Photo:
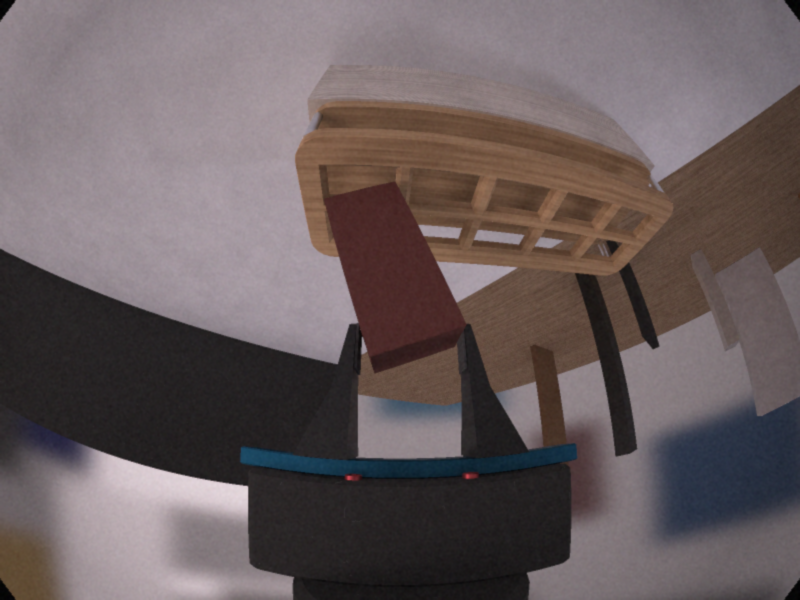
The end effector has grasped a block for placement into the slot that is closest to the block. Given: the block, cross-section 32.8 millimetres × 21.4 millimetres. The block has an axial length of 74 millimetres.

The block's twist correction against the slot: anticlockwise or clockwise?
The twist correction is clockwise.
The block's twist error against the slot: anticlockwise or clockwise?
The twist error is anticlockwise.
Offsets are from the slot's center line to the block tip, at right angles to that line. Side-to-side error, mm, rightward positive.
2 mm
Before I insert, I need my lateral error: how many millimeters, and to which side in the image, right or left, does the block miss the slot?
2 mm, right
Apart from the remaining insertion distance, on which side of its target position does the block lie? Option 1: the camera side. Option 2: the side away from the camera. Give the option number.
2
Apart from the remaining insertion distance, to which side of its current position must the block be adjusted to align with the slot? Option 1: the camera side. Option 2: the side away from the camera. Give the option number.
1
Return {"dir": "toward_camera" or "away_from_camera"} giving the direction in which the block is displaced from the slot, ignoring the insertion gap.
{"dir": "away_from_camera"}
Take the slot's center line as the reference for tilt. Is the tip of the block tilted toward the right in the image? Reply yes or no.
no
